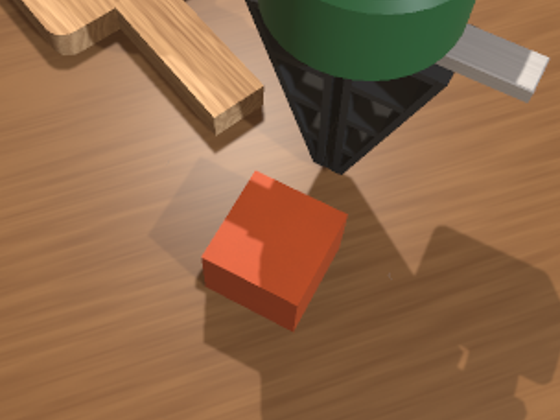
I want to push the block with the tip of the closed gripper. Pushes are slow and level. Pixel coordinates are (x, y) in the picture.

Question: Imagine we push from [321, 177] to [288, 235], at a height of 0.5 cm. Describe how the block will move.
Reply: It slides along with almost no turn.
